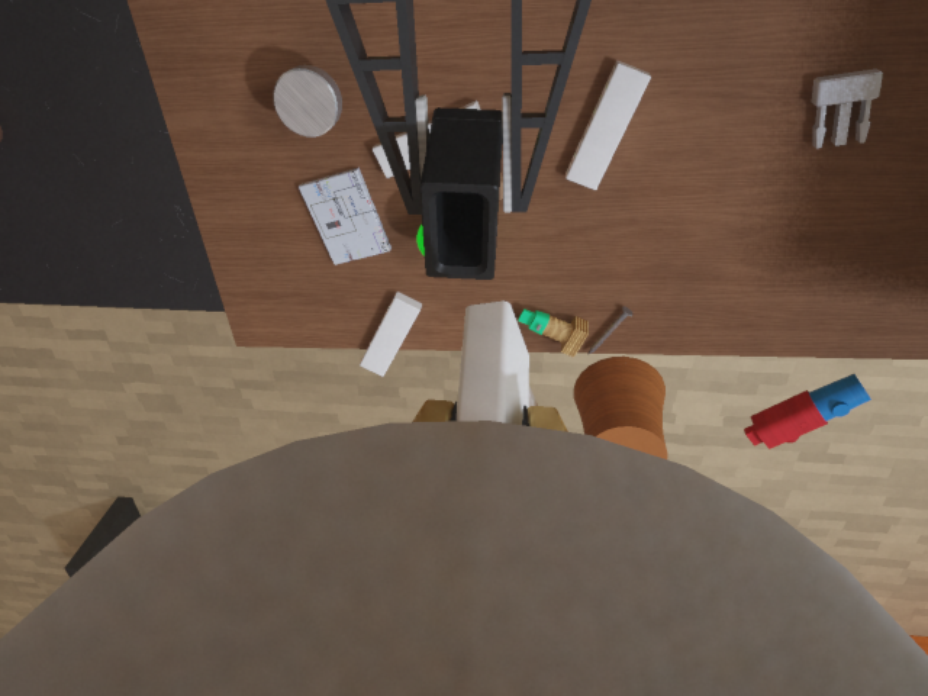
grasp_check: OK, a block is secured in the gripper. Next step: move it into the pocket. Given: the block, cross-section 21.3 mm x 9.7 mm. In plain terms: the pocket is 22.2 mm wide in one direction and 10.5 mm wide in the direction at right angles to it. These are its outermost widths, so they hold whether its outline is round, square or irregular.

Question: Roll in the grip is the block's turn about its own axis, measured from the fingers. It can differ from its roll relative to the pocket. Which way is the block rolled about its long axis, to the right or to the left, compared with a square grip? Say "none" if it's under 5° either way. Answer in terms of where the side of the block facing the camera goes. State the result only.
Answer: left
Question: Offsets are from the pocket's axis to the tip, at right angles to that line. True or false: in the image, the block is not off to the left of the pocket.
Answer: True
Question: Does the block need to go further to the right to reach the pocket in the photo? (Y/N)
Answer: N
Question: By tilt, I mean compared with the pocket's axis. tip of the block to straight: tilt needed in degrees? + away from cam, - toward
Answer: +2°
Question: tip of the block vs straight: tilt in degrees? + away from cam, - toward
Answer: -2°
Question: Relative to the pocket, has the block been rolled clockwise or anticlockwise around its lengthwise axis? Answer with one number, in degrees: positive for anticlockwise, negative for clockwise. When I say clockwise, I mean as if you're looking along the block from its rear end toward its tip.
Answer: 16
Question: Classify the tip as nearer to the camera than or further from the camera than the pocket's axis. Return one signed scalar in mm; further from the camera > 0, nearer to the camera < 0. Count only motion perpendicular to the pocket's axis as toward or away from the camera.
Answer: 8.6
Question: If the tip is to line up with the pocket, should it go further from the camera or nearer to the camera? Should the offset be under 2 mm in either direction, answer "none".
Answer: nearer
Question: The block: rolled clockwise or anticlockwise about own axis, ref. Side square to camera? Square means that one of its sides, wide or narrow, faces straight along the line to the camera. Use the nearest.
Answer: anticlockwise
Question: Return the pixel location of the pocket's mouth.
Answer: [459, 235]
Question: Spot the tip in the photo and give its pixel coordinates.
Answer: [498, 333]
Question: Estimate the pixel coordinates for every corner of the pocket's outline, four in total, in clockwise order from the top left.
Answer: [434, 196], [483, 198], [481, 271], [438, 269]
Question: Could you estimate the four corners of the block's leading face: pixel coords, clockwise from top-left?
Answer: [463, 305], [508, 299], [530, 358], [489, 362]
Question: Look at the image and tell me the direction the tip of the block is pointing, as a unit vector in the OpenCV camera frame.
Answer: [0.07, -0.80, 0.59]
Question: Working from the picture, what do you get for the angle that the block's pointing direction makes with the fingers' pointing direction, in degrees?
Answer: 41°
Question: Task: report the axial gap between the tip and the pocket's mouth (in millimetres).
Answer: 20.8 mm
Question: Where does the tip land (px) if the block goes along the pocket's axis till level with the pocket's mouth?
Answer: [502, 266]
